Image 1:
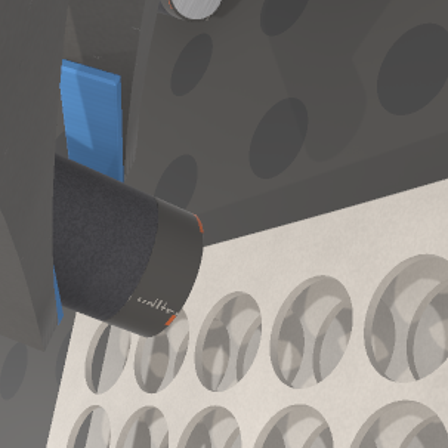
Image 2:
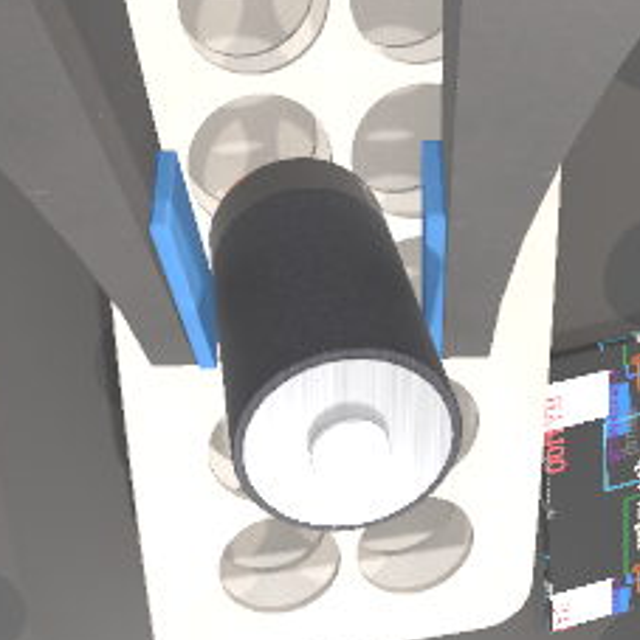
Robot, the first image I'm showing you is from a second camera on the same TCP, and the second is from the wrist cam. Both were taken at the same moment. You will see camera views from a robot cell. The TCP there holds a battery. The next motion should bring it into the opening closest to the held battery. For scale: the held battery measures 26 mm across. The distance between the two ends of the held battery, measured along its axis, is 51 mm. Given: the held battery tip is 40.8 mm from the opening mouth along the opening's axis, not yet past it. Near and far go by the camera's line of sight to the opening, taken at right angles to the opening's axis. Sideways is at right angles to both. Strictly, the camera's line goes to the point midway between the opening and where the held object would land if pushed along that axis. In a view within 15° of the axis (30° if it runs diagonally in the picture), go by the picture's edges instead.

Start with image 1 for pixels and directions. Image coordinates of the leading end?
[168, 275]
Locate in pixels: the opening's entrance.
[309, 331]
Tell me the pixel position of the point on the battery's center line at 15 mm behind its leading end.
[101, 247]
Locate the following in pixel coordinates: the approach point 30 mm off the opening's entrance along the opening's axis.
[205, 293]
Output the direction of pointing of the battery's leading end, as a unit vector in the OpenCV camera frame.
[0.88, 0.38, 0.29]
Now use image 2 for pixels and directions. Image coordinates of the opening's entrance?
[260, 164]
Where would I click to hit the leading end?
[297, 237]
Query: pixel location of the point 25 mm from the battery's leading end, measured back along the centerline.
[319, 327]
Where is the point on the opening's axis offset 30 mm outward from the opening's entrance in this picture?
[288, 222]
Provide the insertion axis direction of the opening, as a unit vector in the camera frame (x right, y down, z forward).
[-0.23, -0.37, 0.90]
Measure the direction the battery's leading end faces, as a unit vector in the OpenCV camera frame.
[-0.16, -0.47, 0.87]
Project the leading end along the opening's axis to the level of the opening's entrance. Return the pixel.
[257, 155]
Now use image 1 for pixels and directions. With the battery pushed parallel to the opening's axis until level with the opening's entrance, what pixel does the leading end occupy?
[315, 329]
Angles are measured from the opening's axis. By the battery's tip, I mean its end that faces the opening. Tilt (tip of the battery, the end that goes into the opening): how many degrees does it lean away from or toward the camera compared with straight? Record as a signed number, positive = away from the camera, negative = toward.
-7°
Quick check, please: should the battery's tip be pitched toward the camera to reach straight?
No
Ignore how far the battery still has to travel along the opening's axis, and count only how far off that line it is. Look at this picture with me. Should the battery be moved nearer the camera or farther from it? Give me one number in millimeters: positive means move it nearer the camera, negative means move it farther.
-1.5 mm
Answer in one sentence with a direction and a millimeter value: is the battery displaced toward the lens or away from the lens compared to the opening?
It is displaced 1.5 mm toward the lens.
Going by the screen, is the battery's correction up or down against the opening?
The correction is down on the screen.
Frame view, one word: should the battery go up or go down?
down
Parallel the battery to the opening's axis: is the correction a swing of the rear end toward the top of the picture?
No
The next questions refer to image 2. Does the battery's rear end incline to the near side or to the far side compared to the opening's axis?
Far side
